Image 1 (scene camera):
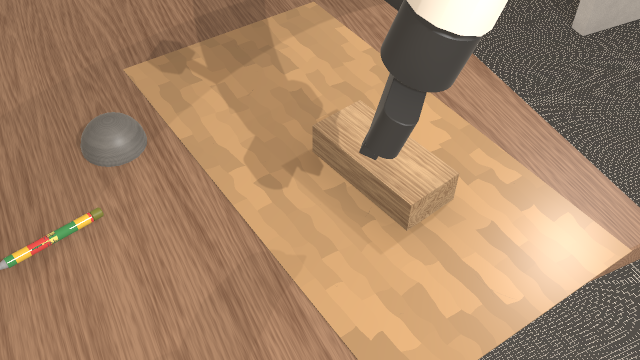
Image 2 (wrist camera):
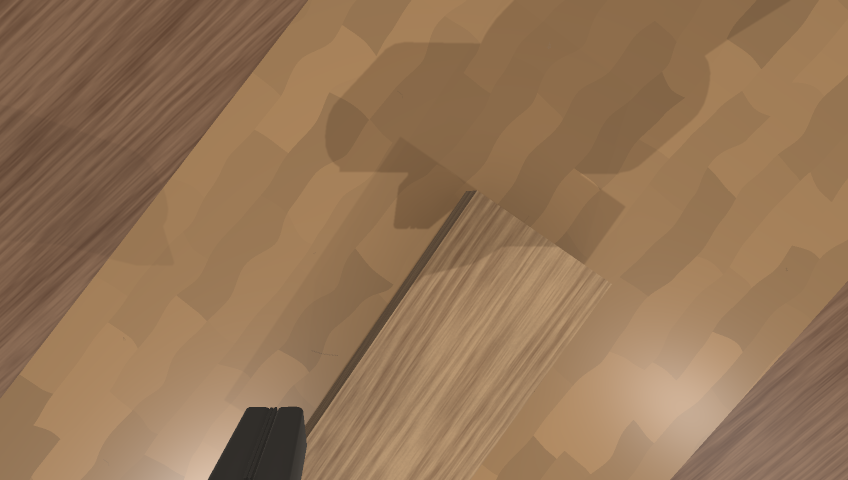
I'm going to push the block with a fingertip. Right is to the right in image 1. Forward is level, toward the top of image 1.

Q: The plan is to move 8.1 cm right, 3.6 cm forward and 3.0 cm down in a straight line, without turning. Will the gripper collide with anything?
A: No.
